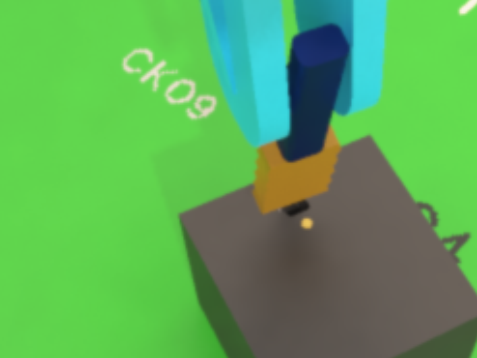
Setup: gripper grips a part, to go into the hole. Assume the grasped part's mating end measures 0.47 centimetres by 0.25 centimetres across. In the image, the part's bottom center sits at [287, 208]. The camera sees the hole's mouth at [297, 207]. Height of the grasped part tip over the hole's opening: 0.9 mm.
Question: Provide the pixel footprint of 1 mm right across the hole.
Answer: 5.2

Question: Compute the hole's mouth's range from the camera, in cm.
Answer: 17.9 cm

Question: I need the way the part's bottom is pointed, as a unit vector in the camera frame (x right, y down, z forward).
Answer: [-0.14, 0.25, 0.96]

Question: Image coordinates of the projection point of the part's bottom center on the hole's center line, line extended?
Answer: [297, 205]

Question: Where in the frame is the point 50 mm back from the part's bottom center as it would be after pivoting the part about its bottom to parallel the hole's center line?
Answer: [280, 14]

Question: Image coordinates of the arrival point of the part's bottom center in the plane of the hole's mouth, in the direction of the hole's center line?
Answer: [287, 210]

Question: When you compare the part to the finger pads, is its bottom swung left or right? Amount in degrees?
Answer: Left, 1°

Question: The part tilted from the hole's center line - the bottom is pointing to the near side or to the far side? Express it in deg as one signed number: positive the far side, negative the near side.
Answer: +12

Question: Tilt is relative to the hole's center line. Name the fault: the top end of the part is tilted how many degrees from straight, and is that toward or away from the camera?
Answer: 12 degrees toward the camera

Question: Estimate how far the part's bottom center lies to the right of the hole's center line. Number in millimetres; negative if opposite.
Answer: -2

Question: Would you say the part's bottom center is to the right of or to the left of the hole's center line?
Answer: Left

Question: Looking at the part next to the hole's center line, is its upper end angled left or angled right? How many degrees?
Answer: Right, 5°

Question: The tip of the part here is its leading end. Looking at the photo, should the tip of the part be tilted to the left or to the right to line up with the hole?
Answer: To the right.

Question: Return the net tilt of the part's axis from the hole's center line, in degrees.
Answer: 13°
